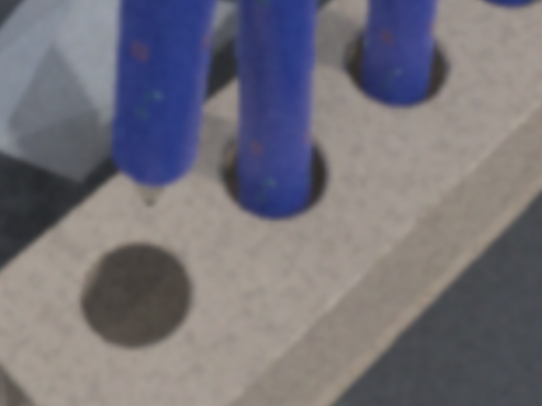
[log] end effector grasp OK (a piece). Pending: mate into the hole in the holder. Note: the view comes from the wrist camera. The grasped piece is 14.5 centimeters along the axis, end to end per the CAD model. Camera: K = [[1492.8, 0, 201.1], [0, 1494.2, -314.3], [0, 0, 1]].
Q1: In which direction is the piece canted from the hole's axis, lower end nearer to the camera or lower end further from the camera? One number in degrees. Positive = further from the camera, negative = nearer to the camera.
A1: 5
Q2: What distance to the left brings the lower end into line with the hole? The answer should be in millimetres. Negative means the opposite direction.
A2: 3.8
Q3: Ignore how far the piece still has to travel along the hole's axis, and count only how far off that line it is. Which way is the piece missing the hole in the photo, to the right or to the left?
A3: It's missing it to the right.
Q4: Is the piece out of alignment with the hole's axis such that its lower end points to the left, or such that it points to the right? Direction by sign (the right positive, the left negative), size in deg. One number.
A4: -5
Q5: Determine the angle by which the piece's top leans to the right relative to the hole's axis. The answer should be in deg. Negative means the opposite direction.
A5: 5
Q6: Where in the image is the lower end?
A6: (149, 202)
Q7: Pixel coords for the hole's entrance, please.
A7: (135, 290)
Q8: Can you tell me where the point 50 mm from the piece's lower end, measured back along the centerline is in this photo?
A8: (164, 35)
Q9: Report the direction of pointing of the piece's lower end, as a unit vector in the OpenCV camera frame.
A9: [-0.07, 0.71, 0.70]
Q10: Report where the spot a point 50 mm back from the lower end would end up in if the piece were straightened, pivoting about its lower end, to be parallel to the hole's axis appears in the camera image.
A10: (133, 11)
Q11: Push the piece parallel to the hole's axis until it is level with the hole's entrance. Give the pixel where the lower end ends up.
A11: (157, 289)
